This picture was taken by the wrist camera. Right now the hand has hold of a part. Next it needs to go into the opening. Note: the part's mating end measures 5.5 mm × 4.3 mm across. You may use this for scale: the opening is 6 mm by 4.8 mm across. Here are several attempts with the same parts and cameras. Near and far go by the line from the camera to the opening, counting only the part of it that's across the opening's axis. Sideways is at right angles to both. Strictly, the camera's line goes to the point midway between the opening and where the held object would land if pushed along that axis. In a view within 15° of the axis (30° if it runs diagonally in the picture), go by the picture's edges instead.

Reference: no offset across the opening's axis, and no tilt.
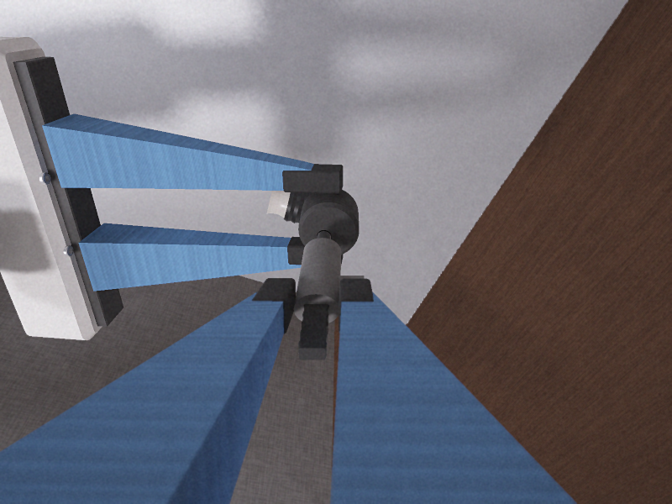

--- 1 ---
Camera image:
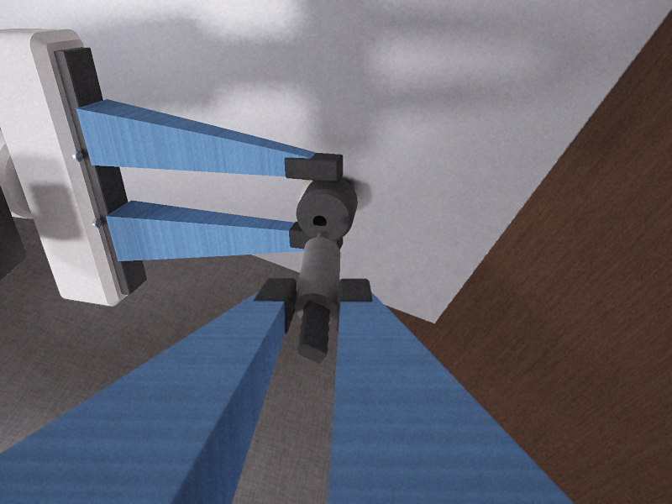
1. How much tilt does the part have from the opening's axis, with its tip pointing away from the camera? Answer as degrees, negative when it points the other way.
3
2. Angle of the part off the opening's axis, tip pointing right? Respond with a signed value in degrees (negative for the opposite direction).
-7
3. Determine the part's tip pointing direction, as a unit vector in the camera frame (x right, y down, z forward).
[0.02, -0.48, 0.87]
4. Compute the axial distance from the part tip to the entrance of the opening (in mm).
11.5

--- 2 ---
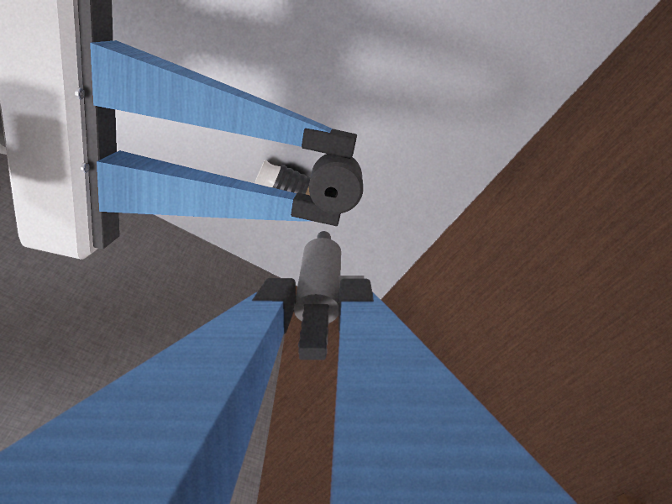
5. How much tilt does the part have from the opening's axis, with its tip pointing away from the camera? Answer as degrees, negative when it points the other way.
-1
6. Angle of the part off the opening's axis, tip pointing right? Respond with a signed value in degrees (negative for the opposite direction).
0
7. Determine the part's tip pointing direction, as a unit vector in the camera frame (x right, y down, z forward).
[0.02, -0.48, 0.87]
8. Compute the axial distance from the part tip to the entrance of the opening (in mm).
28.7

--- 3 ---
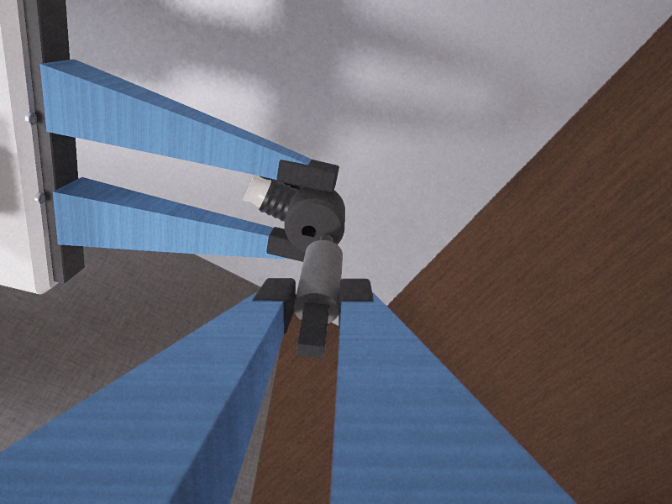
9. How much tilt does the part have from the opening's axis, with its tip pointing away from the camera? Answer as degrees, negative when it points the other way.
1
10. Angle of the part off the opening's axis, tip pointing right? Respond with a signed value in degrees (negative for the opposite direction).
1
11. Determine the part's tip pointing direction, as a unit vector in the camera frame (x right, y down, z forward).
[0.04, -0.45, 0.89]
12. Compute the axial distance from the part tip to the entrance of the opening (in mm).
1.5

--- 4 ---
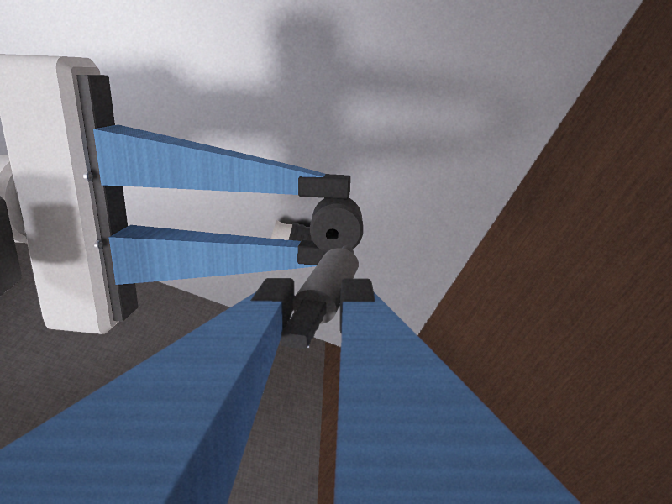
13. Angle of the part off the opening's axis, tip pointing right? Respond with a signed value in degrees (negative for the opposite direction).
12
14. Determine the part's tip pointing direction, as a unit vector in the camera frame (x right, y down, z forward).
[0.23, -0.35, 0.91]
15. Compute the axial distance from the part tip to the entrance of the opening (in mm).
24.9

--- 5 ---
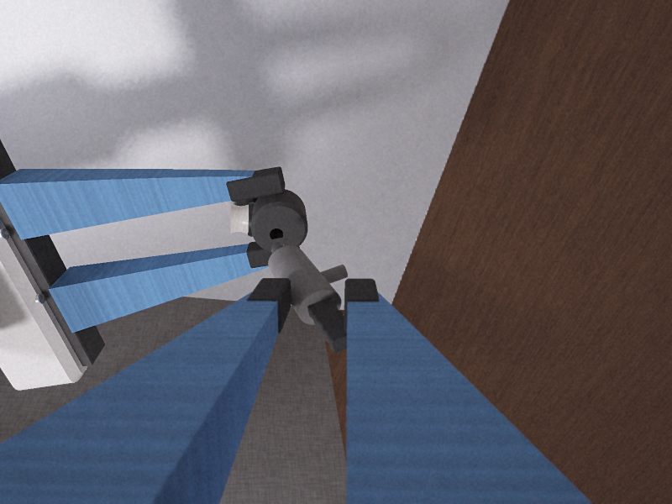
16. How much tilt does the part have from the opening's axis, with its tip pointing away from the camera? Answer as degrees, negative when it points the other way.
4
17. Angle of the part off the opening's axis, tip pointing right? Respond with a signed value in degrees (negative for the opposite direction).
-15
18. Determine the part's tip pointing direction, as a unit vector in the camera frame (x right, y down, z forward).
[-0.37, -0.38, 0.85]
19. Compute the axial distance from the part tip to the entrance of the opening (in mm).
16.5

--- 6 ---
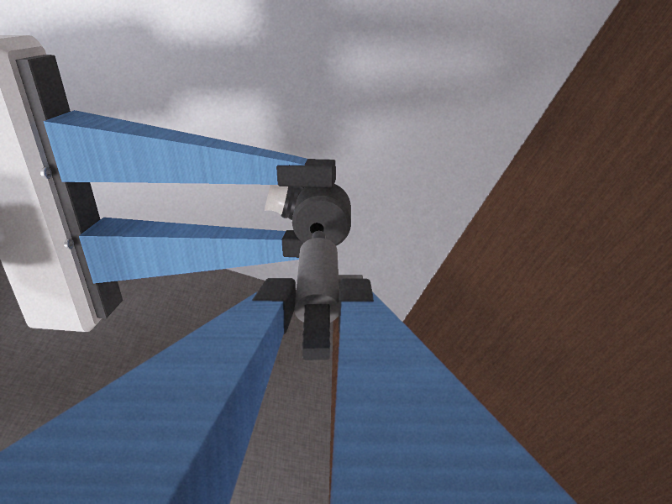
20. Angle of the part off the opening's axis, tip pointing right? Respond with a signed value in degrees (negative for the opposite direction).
-3
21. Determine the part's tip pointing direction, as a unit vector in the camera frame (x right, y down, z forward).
[-0.02, -0.49, 0.87]
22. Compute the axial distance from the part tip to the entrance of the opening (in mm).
6.6

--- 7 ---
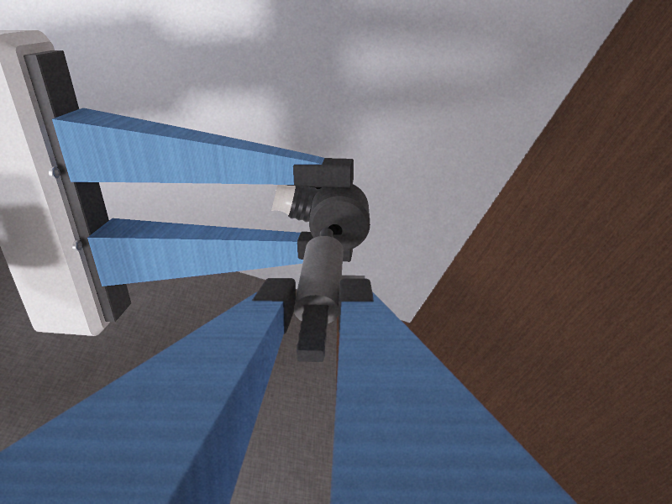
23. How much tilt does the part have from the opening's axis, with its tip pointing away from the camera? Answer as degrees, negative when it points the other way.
-2
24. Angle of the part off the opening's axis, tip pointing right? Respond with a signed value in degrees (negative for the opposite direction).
1
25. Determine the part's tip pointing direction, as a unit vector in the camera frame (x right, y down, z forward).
[0.05, -0.51, 0.86]
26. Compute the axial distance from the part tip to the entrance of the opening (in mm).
0.8
